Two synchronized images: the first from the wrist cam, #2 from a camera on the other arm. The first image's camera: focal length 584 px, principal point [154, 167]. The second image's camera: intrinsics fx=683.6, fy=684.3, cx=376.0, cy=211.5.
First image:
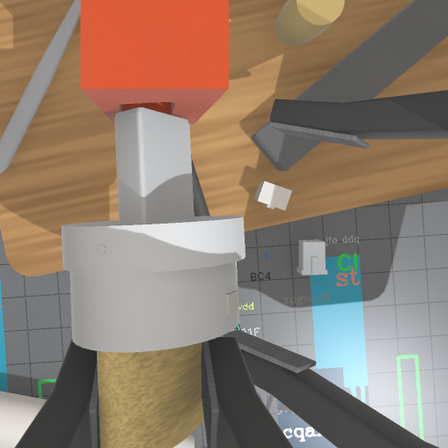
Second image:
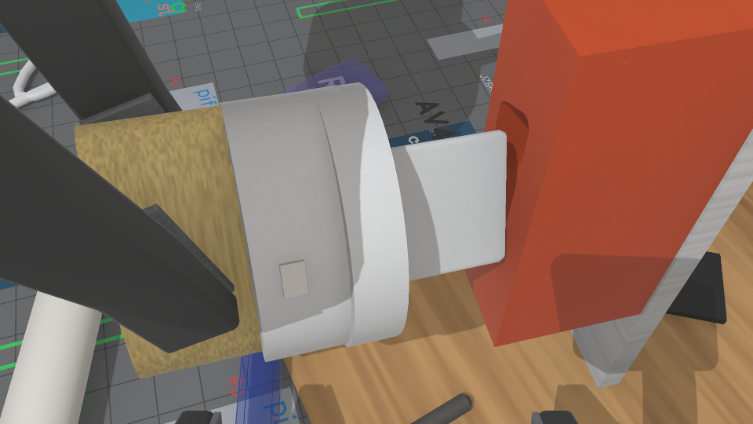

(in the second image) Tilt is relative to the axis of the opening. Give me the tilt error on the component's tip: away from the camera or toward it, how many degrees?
Away from the camera, 5°
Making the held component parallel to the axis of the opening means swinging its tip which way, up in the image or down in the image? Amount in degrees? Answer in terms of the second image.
0 degrees
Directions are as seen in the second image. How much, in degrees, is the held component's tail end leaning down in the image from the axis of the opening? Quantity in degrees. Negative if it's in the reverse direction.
0
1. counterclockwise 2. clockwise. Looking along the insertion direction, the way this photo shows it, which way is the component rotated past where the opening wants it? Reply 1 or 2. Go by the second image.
1
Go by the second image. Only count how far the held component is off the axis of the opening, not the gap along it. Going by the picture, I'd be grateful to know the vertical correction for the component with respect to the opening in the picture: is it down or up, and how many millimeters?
Up, 6 mm
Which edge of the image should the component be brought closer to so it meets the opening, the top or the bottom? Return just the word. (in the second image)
top
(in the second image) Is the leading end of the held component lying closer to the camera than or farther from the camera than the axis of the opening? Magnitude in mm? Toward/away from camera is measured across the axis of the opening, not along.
Farther, 6 mm
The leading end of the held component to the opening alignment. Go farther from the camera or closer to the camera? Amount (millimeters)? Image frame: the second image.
Closer, 6 mm
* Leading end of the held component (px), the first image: [150, 116]
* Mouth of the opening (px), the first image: [146, 109]
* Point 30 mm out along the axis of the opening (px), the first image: [146, 221]
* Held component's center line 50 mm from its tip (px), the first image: [158, 294]
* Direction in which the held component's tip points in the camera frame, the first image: [-0.05, -1.00, 0.06]
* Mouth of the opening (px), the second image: [504, 160]
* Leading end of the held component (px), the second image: [495, 190]
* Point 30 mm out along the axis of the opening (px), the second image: [373, 184]
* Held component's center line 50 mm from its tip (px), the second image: [282, 230]
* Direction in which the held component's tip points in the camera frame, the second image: [0.96, -0.18, 0.23]
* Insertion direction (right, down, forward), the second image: [0.97, -0.19, 0.15]
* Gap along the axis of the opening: 1 mm
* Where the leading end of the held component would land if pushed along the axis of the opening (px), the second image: [500, 189]
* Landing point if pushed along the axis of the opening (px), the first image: [150, 112]
